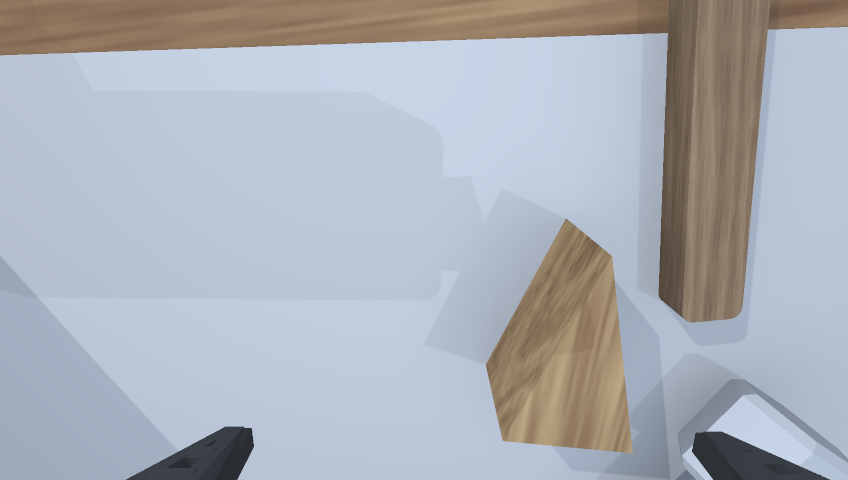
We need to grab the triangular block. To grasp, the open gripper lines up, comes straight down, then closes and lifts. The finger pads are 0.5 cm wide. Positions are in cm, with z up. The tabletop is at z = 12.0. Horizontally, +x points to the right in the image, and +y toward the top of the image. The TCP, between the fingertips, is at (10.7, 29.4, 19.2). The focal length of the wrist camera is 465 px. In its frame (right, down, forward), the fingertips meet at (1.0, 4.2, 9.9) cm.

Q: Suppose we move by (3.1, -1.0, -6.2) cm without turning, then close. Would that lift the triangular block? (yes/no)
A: yes

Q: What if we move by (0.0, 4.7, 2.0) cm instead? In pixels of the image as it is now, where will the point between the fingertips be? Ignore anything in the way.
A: (495, 258)

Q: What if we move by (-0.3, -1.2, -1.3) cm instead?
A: (452, 443)

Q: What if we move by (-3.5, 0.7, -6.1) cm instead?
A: (351, 294)
